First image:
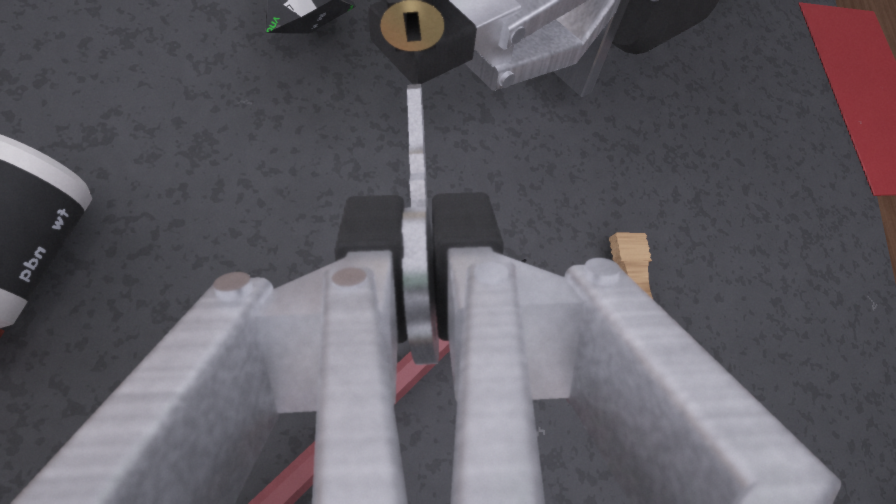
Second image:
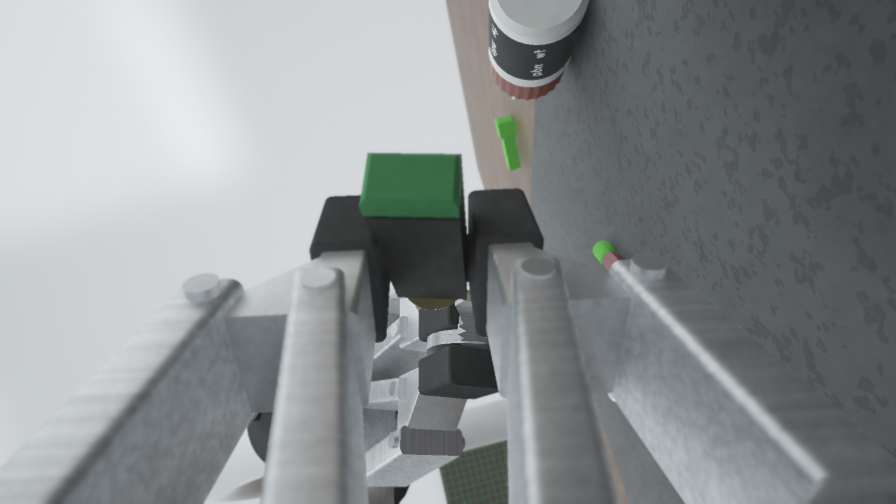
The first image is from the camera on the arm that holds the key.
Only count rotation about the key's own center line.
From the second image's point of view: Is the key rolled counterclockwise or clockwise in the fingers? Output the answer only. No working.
Clockwise
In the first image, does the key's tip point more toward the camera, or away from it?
Away
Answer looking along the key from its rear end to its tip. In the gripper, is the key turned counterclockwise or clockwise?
Counterclockwise
